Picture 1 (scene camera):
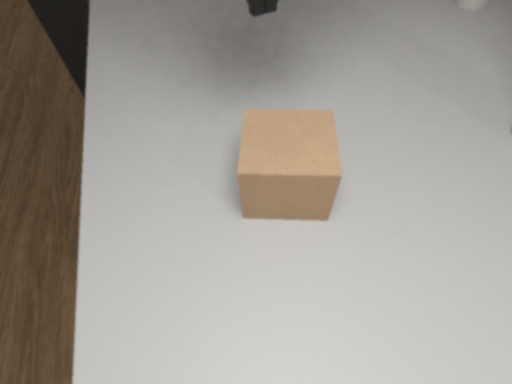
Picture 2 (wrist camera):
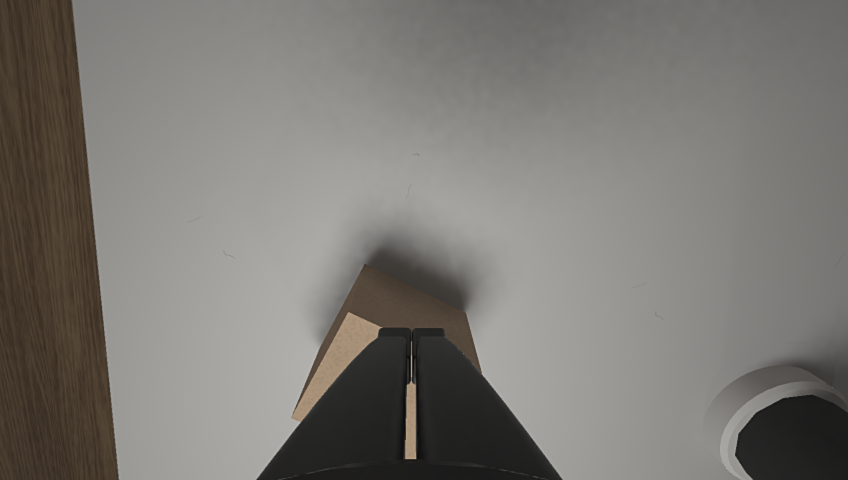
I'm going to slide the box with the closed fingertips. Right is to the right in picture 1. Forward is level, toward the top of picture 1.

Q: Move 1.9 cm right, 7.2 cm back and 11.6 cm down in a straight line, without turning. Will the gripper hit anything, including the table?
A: Yes
